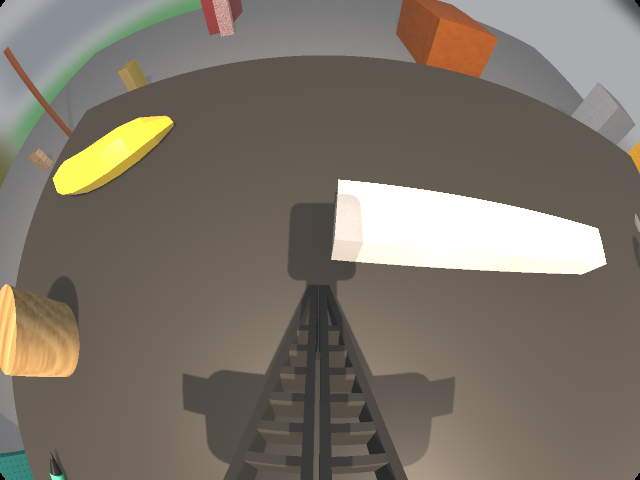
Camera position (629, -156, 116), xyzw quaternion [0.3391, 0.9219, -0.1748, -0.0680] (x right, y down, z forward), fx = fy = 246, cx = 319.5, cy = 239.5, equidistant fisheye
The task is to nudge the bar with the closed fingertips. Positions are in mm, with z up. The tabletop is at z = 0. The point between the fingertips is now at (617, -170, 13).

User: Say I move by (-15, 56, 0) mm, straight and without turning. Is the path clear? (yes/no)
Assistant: yes
